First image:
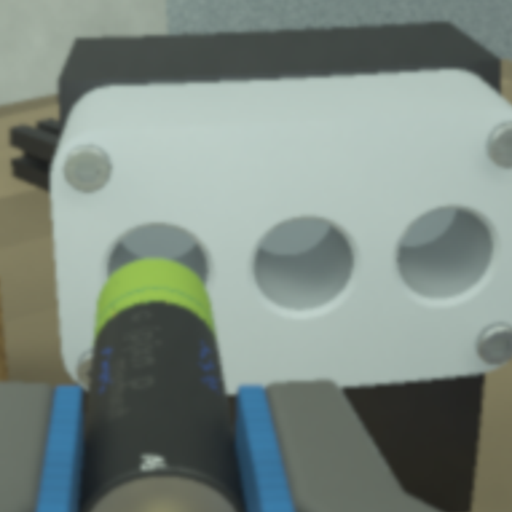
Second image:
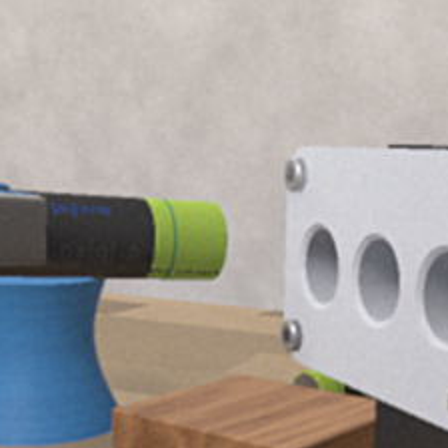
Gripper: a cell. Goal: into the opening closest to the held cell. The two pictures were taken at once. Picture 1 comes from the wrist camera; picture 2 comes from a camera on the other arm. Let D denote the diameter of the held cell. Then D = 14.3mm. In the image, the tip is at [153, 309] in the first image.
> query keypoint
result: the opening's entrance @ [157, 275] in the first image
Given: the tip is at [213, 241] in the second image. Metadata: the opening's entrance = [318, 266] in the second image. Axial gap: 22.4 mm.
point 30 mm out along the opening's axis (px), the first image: [154, 375]
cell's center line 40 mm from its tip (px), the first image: [160, 477]
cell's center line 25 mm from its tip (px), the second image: [79, 236]
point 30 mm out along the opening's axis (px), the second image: [174, 271]
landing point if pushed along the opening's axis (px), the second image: [319, 239]
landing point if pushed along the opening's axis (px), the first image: [156, 242]
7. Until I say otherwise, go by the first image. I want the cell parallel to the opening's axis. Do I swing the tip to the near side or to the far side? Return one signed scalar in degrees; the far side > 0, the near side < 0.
-3.0
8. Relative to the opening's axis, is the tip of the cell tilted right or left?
left
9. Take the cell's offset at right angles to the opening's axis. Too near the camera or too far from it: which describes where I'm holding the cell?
Too near the camera.
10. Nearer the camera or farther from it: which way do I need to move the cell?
Farther from it.
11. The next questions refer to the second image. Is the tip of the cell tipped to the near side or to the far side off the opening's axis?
far side
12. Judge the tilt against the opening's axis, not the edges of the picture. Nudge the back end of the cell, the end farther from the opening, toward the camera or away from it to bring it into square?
Away from it
